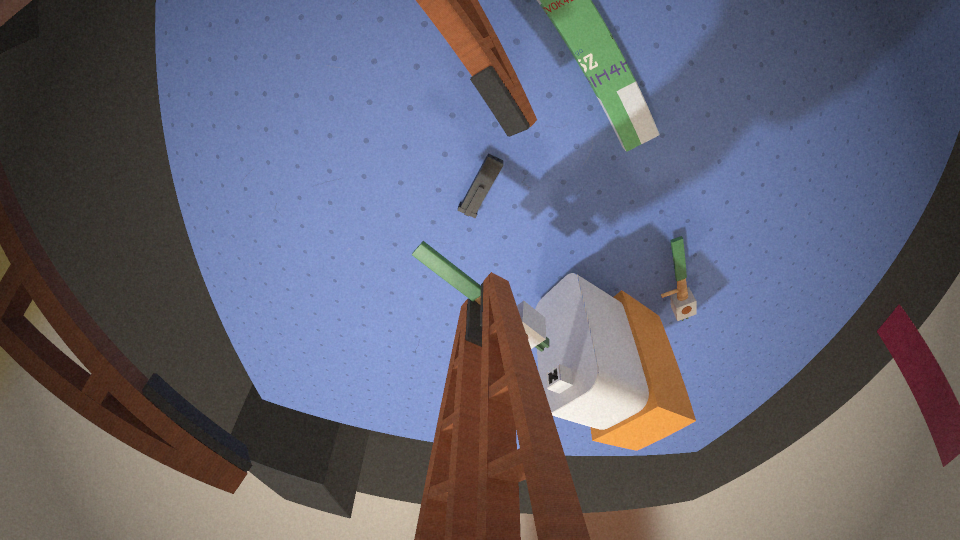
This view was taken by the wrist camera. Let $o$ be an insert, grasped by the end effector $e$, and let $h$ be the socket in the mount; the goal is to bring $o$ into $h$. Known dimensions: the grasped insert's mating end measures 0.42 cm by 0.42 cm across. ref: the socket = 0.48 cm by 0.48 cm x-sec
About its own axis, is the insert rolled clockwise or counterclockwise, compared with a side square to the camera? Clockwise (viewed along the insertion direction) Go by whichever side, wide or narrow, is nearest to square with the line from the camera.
Clockwise
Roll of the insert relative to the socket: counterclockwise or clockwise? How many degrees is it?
Can't tell exactly from this view: somewhere between 16 degrees clockwise and 21 degrees counterclockwise. I'd look again from closer, or from another side.
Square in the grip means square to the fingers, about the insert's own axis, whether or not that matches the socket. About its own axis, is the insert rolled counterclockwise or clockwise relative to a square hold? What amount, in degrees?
Unclear from this view: probably between 19 degrees clockwise and 18 degrees counterclockwise. I'd look again from closer, or from another side.
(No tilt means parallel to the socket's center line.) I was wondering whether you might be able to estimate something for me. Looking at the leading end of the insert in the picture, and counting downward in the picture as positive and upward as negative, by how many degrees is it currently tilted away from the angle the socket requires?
+10°
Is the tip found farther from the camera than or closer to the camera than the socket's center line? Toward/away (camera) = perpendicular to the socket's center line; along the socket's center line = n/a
Farther
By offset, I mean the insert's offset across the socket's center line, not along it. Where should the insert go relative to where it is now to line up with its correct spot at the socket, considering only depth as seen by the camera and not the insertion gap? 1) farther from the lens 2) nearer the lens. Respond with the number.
2
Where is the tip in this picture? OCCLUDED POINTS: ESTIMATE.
(545, 345)
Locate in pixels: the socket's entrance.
(552, 376)
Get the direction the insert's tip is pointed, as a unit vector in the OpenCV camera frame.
[0.75, 0.60, 0.28]
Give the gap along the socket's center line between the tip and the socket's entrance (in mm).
8.1 mm
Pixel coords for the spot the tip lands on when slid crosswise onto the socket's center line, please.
(537, 369)
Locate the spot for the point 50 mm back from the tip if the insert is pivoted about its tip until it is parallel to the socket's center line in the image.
(429, 289)
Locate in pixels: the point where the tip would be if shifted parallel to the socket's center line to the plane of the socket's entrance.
(560, 352)
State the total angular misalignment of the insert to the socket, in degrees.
10 degrees
